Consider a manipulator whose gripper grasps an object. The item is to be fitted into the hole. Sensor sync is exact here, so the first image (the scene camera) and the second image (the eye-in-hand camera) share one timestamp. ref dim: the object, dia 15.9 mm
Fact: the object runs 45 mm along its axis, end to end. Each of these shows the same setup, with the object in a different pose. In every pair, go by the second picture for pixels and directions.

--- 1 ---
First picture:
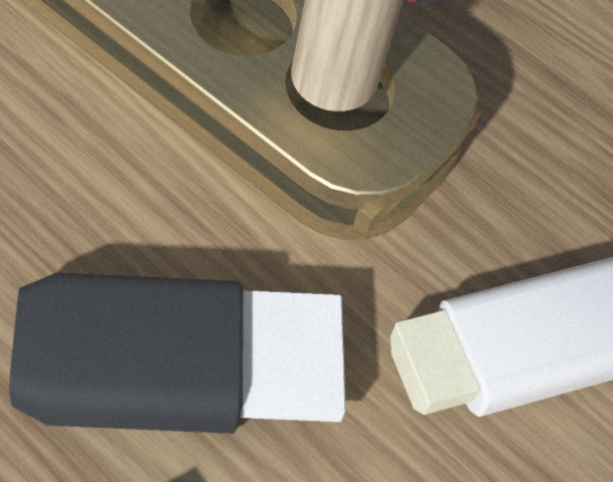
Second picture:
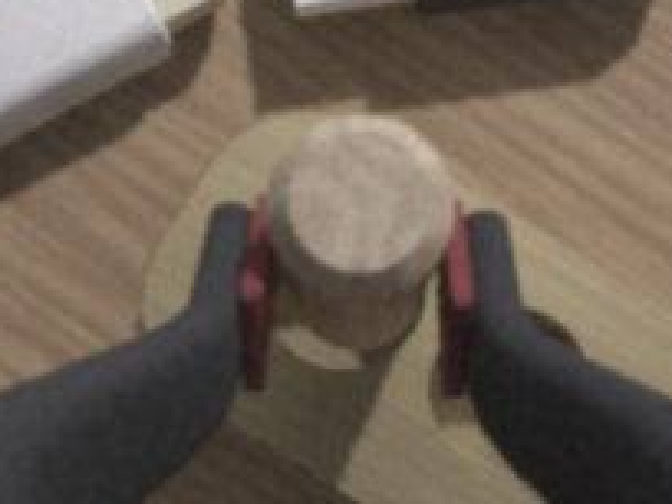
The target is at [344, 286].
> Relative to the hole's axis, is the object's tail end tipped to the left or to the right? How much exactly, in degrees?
0.0 degrees
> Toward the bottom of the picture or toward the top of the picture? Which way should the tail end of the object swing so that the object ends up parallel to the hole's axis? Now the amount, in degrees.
0.0 degrees
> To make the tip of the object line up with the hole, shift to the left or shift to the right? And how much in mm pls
Left, 1 mm
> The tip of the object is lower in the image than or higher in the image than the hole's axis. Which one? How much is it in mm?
0 mm
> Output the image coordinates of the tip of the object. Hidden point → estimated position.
[355, 286]
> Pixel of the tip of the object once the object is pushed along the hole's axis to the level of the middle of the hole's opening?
[355, 287]
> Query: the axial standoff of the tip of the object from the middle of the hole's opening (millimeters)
1 mm

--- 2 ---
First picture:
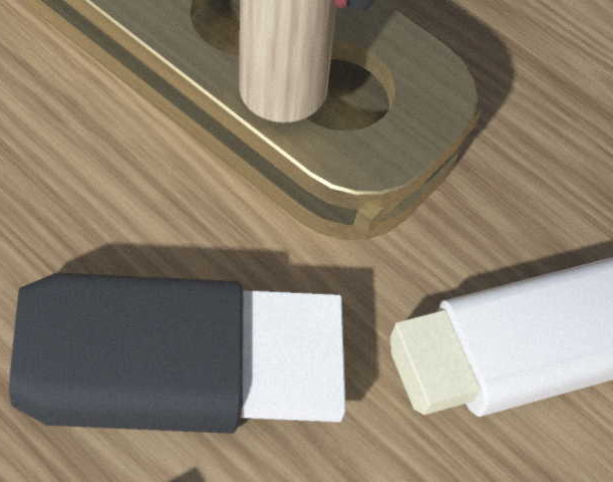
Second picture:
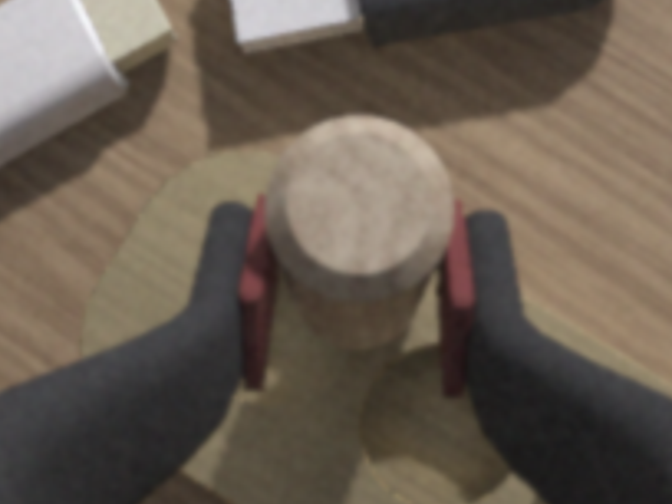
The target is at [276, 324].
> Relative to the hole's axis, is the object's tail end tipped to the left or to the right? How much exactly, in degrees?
Right, 4.7 degrees
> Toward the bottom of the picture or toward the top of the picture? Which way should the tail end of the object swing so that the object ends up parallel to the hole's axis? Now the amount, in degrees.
Up, 0.5 degrees
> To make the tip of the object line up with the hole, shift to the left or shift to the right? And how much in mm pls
Left, 10 mm
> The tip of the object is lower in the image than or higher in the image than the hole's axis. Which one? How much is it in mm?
Higher, 5 mm
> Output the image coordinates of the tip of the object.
[356, 285]
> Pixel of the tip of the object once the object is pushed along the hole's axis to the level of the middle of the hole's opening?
[357, 286]
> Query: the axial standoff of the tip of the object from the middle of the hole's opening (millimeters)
1 mm

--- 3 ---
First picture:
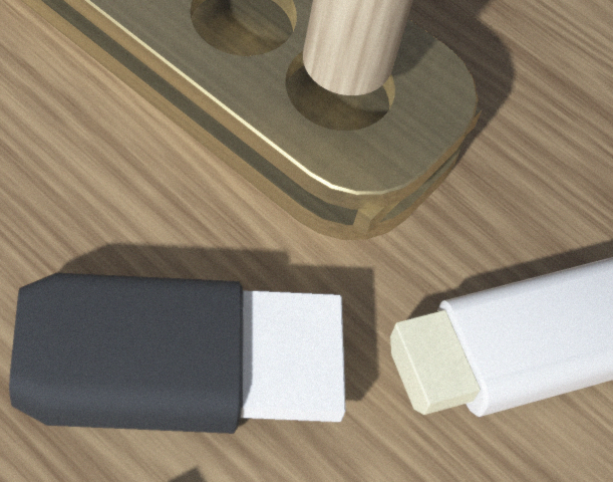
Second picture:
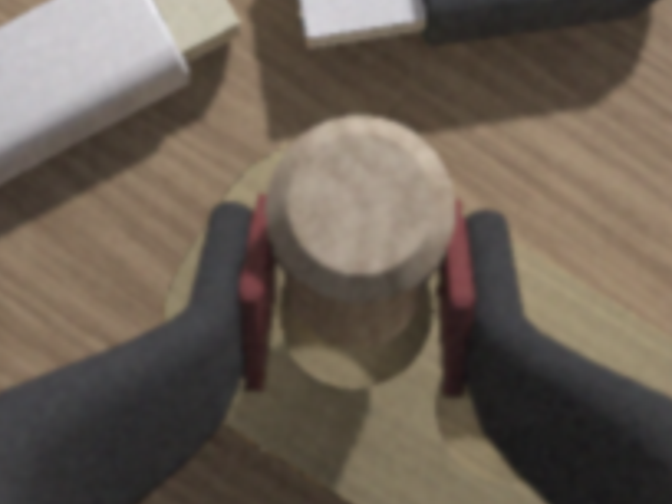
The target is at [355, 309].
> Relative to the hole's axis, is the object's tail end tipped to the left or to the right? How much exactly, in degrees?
Right, 0.3 degrees
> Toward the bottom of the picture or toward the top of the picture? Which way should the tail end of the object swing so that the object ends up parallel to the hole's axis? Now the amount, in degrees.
Up, 0.1 degrees
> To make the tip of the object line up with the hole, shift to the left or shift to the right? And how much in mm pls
0 mm
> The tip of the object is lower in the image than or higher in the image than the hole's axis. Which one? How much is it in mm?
Higher, 2 mm
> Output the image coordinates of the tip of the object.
[355, 284]
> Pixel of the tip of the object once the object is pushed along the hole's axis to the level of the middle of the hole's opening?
[354, 294]
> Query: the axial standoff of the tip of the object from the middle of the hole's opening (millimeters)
8 mm

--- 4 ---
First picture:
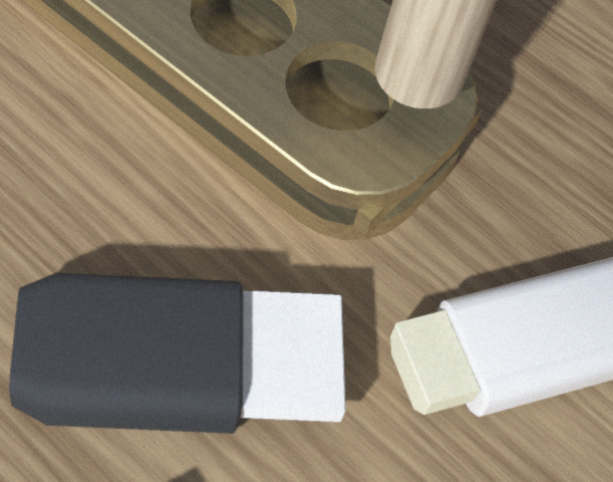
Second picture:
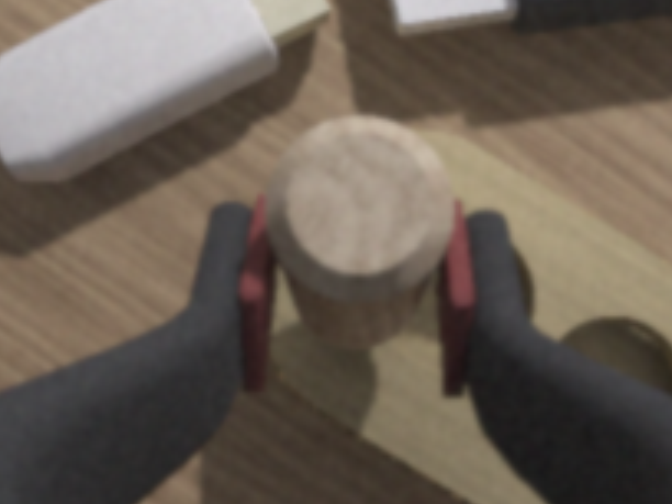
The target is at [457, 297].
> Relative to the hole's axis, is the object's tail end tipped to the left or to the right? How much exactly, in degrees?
Right, 0.1 degrees
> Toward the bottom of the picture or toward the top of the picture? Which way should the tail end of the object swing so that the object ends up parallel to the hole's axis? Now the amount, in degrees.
0.0 degrees
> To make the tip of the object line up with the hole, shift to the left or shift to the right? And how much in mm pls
Right, 13 mm
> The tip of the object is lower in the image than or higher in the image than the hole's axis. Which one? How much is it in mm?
Higher, 1 mm
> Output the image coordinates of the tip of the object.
[356, 285]
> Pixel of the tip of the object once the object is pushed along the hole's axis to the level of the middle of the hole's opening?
[356, 293]
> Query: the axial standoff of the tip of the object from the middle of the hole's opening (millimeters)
7 mm
